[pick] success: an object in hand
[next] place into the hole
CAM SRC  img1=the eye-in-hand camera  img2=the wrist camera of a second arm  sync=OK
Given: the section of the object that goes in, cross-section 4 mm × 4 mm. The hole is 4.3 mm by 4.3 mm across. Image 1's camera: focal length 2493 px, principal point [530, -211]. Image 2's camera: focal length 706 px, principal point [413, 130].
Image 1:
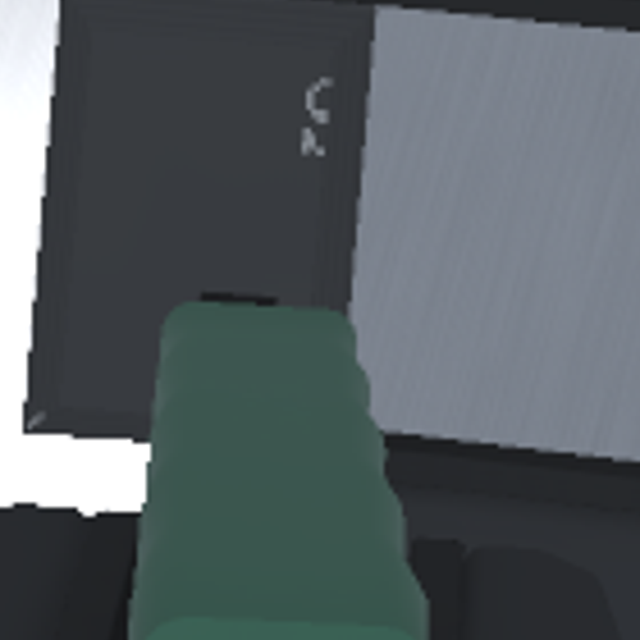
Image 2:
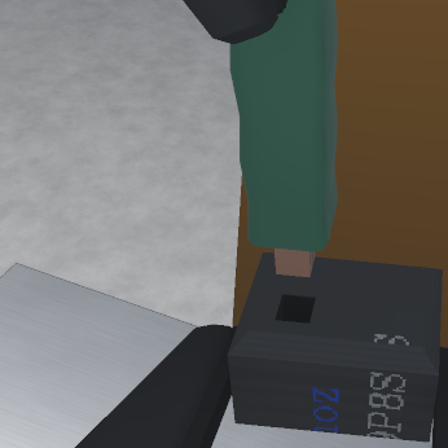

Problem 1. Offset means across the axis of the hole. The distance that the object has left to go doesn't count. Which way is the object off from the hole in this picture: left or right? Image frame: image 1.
right

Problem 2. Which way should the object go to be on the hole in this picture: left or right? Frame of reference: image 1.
left

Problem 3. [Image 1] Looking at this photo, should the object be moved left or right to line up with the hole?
It should be moved left.

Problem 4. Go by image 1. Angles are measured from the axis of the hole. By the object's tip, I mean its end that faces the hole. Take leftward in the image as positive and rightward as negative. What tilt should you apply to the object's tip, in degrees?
-4°
